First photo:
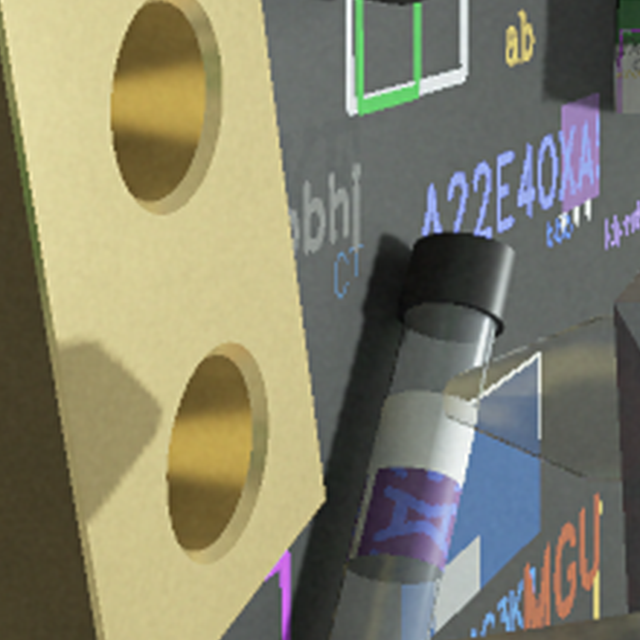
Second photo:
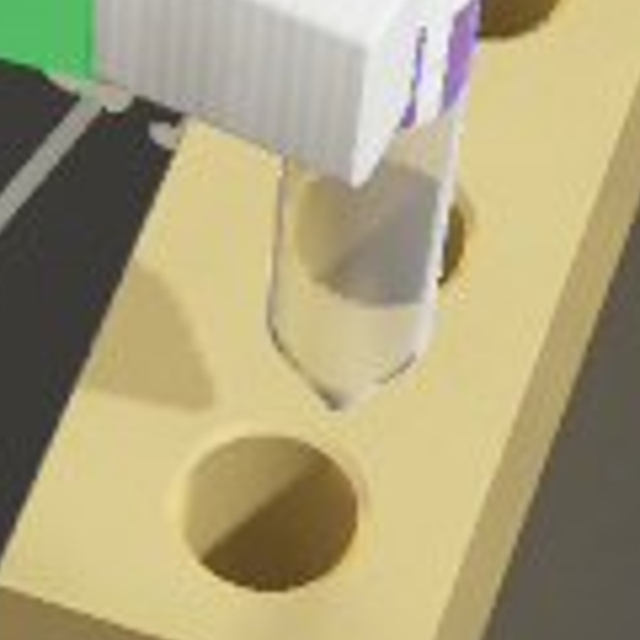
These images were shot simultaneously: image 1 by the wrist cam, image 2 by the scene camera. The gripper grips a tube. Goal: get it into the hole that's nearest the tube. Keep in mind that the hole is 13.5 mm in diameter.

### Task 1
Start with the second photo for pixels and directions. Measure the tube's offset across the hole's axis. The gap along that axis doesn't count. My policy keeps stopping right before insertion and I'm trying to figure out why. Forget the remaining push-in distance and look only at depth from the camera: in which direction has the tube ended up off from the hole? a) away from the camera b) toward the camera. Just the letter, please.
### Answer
a
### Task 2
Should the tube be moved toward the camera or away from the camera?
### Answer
toward the camera
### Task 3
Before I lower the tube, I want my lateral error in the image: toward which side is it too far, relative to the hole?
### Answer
The right.
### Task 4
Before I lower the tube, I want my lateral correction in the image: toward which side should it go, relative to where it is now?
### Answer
The left.
